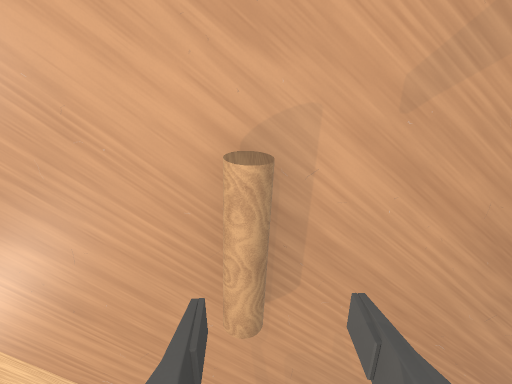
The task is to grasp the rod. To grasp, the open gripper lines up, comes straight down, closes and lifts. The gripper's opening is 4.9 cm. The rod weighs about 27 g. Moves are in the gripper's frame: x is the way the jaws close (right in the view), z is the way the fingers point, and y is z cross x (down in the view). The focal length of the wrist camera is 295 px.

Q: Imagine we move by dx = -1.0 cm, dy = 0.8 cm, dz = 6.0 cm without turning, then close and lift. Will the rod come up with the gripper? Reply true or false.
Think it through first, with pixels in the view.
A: Open fingertips: (201, 240) and (292, 237)
Their height above the table: 0.7 cm
Way in: clear.
The fingers overlap it by 1.7 cm from their tips.
Width at the pads: 2.3 cm
Once gripped, the pads press on it head-on.
Weight: about 27 g
Center of mass: (245, 250), 0.4 cm horizontally from the middle of where it's gripped
The pads can hold that.
Answer: true
